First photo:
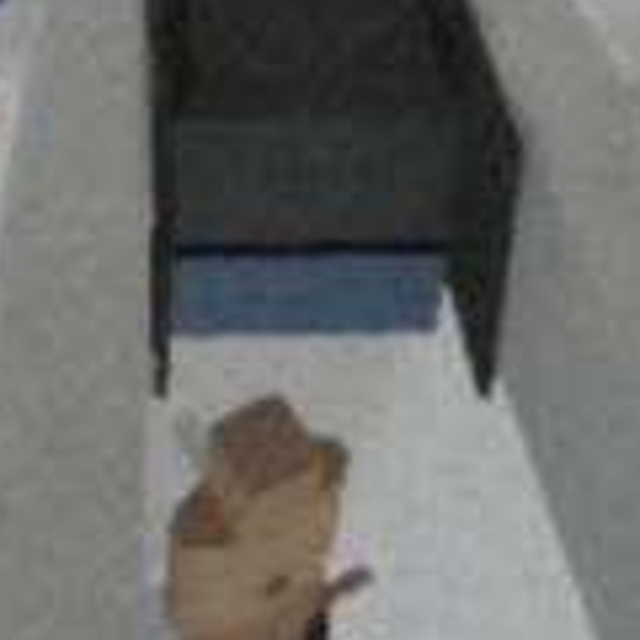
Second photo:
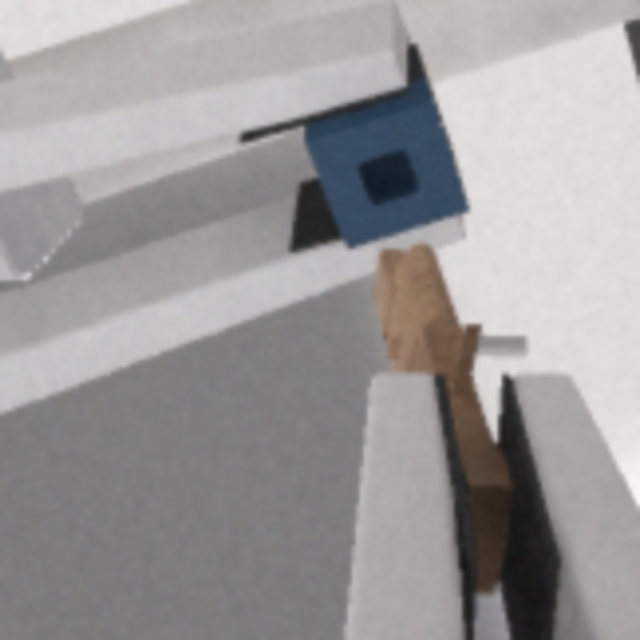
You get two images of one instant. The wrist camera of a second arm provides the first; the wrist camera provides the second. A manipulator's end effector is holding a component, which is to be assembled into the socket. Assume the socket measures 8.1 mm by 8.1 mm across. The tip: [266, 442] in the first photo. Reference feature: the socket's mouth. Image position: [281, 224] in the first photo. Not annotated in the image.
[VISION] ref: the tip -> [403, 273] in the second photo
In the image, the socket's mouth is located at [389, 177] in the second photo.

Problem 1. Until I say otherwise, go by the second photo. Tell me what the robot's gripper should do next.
Swing the component's back end 4° to the left, pivoting on its tip. Twist it 26° anticlockwise, as seen from its back end. Then slide it straight in.
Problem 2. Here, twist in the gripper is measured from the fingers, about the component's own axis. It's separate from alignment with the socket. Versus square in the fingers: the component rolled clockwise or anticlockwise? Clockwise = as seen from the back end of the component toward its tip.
Clockwise
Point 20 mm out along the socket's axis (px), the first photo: [265, 388]
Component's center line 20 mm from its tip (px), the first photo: [250, 566]
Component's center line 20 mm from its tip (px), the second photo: [429, 363]
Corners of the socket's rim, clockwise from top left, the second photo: [355, 164], [406, 147], [422, 191], [372, 207]
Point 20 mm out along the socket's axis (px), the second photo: [401, 248]
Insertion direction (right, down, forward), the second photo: [-0.02, -0.43, 0.90]
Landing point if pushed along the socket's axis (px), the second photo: [386, 176]
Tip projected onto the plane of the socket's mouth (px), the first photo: [287, 227]
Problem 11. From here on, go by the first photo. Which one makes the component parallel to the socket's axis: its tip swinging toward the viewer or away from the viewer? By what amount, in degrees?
3° away
